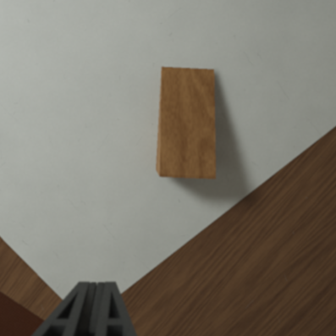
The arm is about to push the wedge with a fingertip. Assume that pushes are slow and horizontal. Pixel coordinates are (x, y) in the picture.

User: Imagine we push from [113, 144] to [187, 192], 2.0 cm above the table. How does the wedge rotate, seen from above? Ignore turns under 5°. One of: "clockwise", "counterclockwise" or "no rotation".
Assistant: counterclockwise
